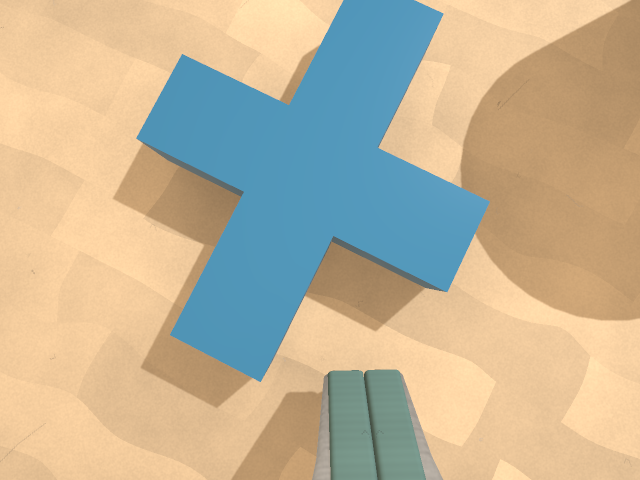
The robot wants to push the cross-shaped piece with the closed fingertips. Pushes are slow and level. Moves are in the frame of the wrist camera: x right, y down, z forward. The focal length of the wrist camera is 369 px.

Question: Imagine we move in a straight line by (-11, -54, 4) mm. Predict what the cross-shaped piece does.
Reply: It slides along with almost no turn.

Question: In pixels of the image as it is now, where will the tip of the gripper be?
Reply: (324, 204)
